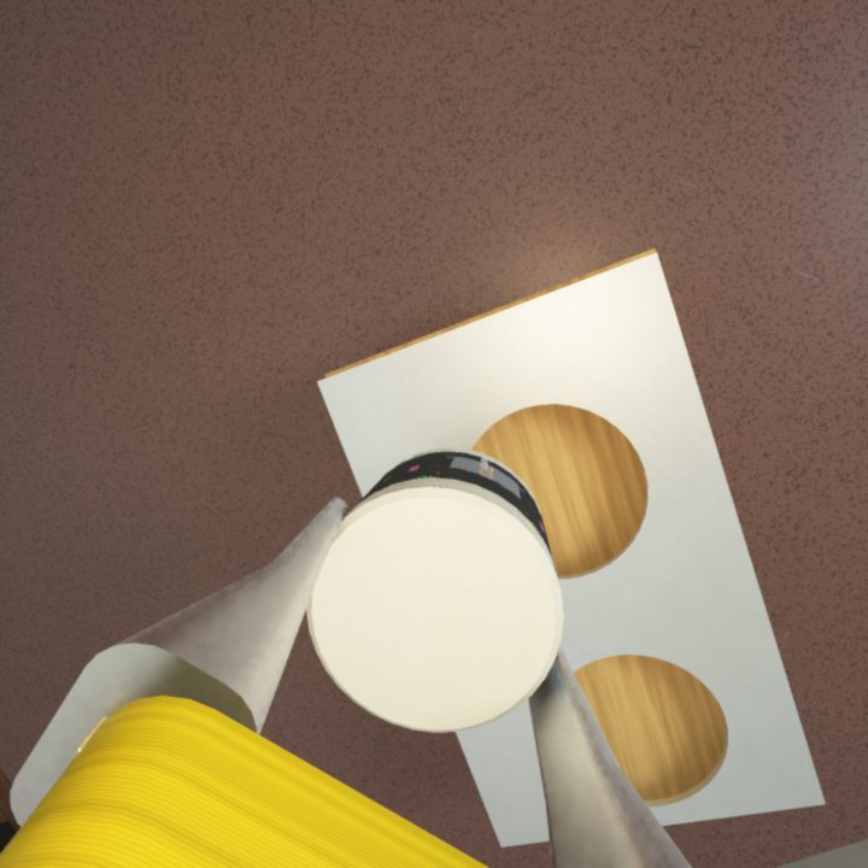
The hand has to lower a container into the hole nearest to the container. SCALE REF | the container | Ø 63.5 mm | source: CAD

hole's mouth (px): x=551, y=494
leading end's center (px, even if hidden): x=451, y=537
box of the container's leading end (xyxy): [366, 452, 538, 619]
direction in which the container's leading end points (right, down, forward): [0.11, -0.15, 0.98]
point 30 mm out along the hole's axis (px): x=549, y=520
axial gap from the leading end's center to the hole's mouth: 39.1 mm
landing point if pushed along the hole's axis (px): x=468, y=502
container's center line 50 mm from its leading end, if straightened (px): x=418, y=606

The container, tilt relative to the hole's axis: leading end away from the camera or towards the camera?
away

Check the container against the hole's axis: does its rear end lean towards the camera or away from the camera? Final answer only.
towards

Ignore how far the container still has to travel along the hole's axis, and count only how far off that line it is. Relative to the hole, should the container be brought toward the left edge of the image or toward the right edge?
It should be brought toward the right edge.

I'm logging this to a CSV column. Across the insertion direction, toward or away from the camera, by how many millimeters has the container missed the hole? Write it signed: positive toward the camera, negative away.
-13.0

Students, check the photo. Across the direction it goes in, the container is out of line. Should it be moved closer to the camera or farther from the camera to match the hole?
Closer

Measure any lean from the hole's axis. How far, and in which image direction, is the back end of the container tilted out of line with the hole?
4° to the right
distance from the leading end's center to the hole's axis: 33.3 mm
